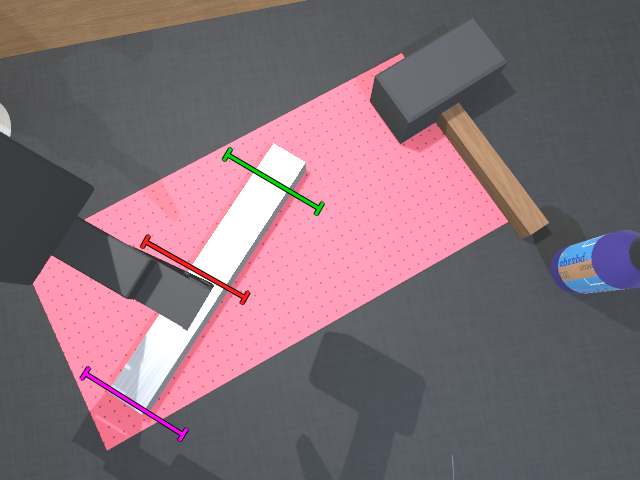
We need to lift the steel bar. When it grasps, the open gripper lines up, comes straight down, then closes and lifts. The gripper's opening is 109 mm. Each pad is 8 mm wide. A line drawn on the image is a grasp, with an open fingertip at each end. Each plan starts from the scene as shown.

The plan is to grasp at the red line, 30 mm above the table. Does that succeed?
No.

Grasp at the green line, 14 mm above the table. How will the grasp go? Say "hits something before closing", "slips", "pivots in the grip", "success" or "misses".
pivots in the grip
